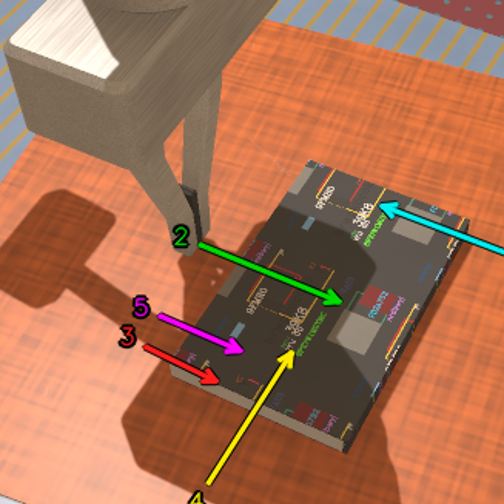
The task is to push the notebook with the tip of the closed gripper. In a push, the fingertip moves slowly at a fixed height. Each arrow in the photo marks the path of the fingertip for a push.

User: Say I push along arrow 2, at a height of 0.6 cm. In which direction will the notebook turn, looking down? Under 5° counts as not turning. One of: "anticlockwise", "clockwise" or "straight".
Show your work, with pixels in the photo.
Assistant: The push goes from [200, 244] to [339, 301].
In the photo, it goes mostly right.
The center of mass is at [326, 295].
The push's line passes through the center of mass.
Pushing right, through the center of mass, slides it with almost no turn.
Answer: straight
